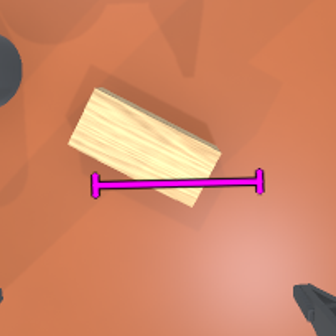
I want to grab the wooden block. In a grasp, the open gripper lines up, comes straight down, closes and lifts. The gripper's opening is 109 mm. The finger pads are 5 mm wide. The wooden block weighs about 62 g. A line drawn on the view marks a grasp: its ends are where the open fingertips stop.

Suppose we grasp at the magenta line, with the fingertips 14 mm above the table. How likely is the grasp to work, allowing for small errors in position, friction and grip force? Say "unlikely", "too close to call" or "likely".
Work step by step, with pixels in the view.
Open fingertips: (95, 185) and (259, 181)
Way in: clear.
The fingers overlap it by 16 mm from their tips.
They meet a corner or a slope.
That's too steep for friction to hold.
Answer: unlikely
